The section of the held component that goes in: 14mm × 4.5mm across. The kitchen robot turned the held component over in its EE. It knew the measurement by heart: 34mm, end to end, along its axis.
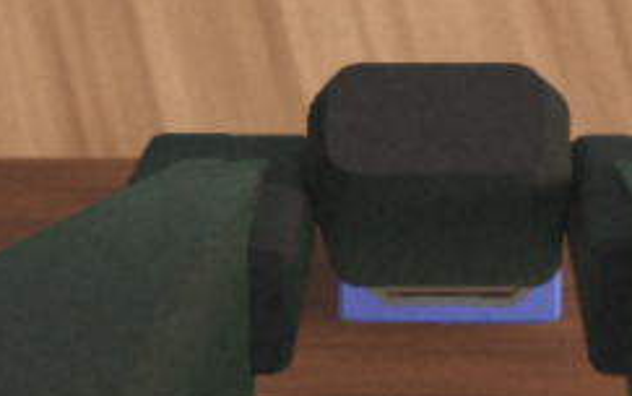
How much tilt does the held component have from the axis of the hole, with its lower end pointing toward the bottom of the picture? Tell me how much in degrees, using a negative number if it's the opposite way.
11
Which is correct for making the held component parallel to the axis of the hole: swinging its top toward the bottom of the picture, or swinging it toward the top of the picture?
down
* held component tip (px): (448, 261)
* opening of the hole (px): (449, 267)
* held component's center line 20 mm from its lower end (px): (442, 186)
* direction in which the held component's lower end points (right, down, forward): [0.02, 0.40, 0.92]
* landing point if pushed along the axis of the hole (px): (449, 267)
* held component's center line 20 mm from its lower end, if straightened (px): (447, 247)
